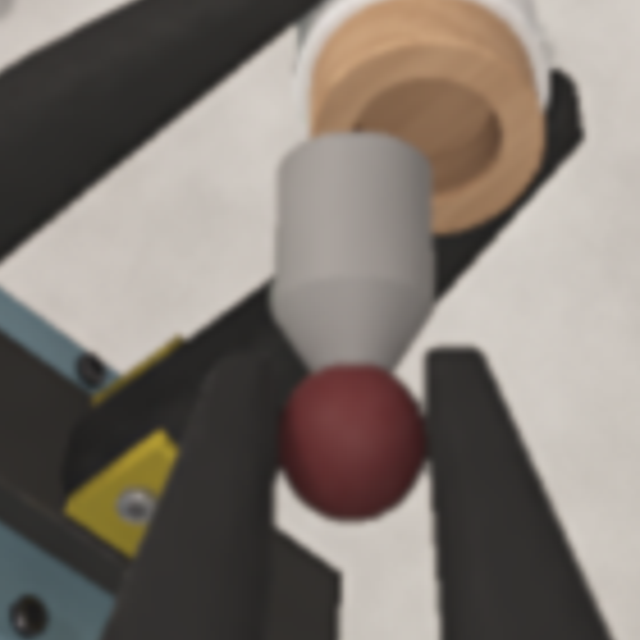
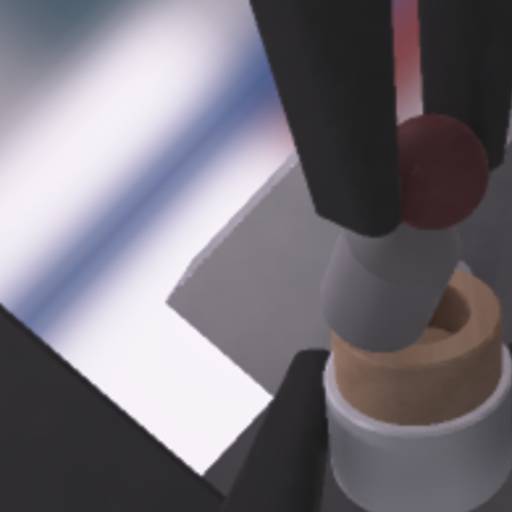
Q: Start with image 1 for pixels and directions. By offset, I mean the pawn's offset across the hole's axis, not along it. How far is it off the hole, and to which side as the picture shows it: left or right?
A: 7 mm to the left

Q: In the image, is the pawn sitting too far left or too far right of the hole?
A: Left

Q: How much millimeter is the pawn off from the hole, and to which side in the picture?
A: 7 mm to the left

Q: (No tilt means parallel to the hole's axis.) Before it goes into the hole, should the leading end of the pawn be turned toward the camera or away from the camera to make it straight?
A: away

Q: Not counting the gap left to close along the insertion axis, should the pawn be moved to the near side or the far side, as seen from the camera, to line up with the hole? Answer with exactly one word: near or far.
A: far

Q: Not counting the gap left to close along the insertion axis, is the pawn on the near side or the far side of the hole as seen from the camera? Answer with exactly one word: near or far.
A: near

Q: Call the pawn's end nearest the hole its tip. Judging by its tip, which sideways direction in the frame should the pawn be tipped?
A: Left

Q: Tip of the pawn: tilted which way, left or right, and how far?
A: 2° to the right

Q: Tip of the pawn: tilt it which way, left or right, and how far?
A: 2° to the left
